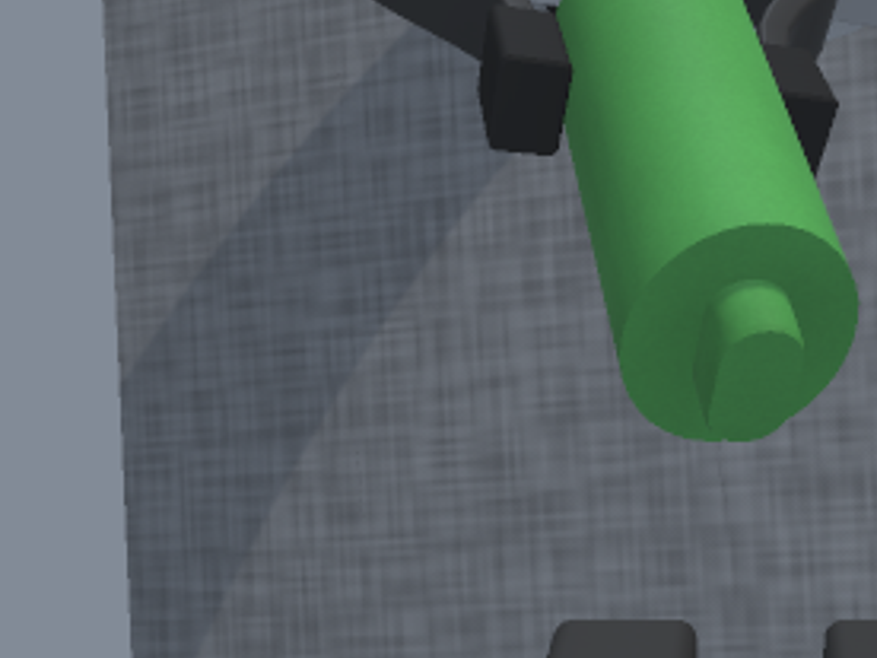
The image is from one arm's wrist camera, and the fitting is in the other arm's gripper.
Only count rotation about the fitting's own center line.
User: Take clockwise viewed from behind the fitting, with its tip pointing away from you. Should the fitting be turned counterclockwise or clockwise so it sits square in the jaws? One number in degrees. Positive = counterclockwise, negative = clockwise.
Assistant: 5.5

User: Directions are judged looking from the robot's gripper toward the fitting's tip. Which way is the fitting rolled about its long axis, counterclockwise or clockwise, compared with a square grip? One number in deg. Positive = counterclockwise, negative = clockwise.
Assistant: -5.5

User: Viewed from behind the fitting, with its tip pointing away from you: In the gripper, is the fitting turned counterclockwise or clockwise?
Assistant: Clockwise

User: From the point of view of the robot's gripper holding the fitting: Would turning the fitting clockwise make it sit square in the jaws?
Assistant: No
